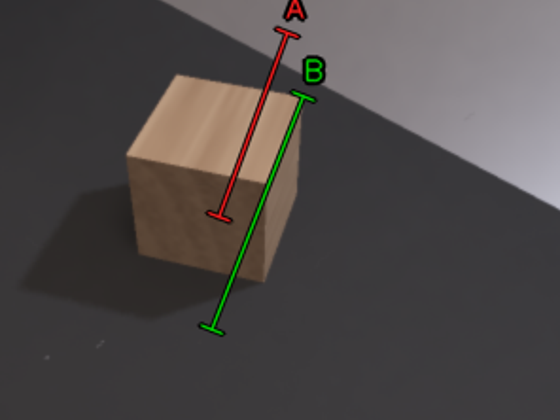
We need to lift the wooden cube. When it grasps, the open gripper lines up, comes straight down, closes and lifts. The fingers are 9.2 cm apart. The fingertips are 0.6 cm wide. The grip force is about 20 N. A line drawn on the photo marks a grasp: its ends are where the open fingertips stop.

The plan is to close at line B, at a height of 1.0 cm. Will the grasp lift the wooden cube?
Yes
